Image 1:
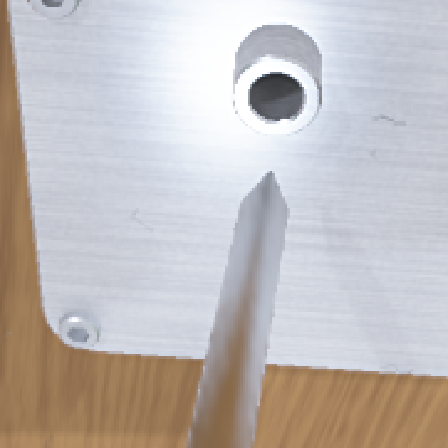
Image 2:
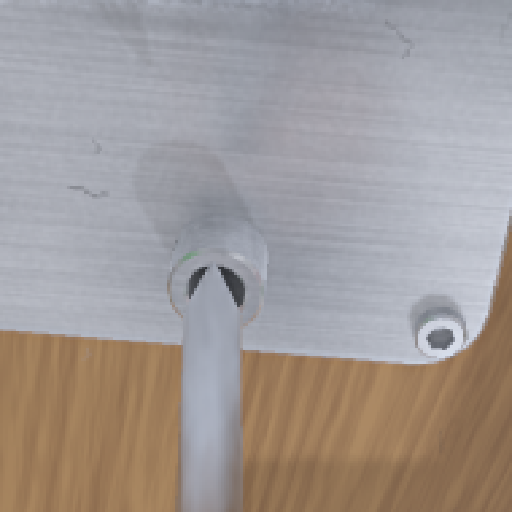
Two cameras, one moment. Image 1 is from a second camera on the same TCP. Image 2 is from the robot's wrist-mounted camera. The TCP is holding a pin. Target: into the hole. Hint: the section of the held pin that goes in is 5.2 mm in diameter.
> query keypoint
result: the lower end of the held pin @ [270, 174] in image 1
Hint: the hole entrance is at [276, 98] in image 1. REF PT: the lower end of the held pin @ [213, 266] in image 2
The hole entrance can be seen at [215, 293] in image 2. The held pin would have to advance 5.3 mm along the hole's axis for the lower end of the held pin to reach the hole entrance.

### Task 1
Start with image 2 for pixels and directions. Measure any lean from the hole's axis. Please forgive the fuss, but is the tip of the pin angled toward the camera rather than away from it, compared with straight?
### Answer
Yes
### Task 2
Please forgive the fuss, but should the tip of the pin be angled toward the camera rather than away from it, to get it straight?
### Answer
No
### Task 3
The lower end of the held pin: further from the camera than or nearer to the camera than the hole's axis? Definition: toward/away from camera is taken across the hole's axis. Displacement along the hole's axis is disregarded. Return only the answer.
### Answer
Nearer
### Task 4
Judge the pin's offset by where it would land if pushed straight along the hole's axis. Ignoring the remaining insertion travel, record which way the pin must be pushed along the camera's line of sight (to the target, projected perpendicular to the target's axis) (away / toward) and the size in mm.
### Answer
Away, 6.3 mm
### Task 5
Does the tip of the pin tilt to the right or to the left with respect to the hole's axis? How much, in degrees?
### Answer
4.8 degrees left
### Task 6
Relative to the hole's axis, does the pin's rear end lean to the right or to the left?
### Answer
Right
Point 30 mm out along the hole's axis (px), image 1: [268, 277]
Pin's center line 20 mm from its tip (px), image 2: [210, 408]
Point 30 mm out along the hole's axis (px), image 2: [186, 484]
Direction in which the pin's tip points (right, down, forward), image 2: [-0.05, -0.76, 0.65]
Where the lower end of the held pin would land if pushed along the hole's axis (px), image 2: [217, 238]
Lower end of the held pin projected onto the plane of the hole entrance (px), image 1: [271, 147]
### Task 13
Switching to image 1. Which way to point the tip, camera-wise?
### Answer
Toward the camera.
